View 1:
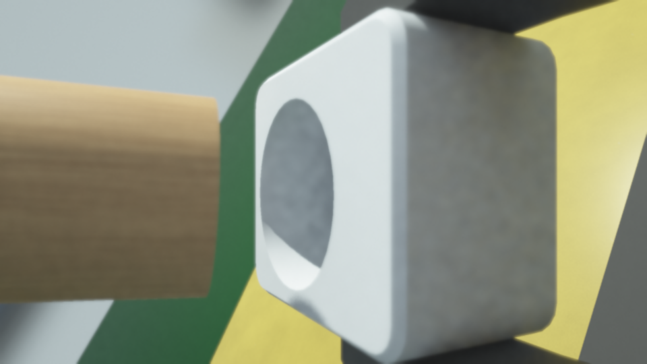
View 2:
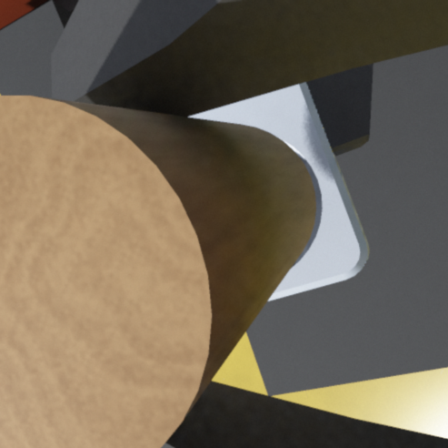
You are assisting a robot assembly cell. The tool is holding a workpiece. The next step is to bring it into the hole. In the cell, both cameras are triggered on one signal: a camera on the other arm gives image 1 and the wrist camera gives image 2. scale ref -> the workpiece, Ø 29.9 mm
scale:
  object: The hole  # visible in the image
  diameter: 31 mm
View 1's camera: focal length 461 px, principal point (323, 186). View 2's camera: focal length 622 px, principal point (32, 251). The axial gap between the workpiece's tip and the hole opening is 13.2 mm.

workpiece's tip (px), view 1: (208, 196)
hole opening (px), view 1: (290, 193)
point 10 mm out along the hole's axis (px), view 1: (230, 194)
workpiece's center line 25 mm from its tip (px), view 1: (18, 189)
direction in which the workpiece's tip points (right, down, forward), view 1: [0.95, 0.04, 0.32]
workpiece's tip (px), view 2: (225, 208)
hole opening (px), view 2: (236, 208)
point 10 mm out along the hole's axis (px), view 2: (226, 206)
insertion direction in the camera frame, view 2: [0.49, -0.01, 0.87]
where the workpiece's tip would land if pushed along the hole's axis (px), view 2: (239, 211)
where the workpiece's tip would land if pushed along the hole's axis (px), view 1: (288, 195)
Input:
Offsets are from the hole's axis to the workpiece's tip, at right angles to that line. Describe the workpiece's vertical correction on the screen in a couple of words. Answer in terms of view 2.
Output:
Move it up
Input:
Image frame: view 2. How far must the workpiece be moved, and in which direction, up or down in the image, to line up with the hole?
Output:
1 mm up
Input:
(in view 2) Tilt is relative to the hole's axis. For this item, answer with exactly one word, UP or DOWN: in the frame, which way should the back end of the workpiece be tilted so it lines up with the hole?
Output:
UP
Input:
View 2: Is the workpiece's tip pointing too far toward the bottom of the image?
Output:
No
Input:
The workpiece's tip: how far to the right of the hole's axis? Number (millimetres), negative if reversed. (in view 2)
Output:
1
